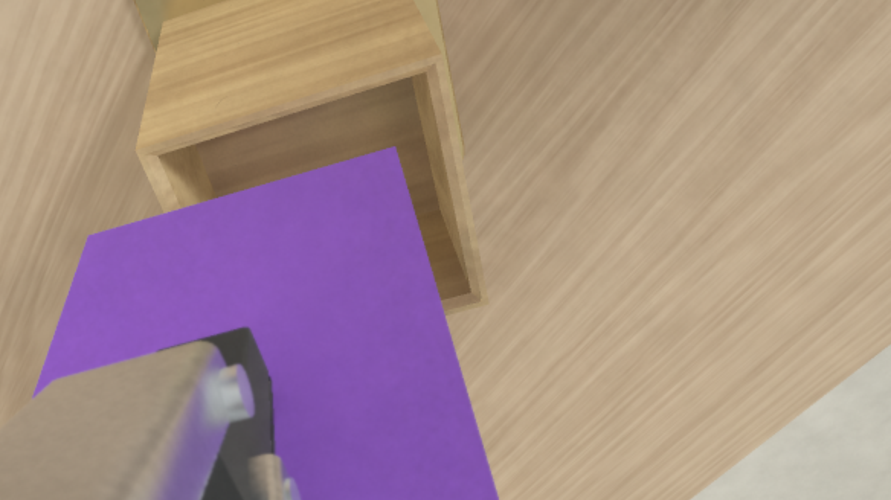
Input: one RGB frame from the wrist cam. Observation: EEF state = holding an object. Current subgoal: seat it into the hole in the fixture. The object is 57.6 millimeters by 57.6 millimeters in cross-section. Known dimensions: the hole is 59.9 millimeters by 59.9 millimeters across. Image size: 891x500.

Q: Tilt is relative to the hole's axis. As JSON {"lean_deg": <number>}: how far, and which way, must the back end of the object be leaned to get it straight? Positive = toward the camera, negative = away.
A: {"lean_deg": -2}

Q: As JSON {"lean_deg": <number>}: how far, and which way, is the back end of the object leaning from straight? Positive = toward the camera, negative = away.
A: {"lean_deg": 2}

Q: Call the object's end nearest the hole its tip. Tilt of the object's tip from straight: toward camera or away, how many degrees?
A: Away, 2°

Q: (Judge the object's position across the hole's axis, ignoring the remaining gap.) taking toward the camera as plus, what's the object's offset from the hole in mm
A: +4.2 mm

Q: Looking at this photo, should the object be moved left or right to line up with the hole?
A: It should be moved right.

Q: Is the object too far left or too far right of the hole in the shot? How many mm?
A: Left, 10.9 mm
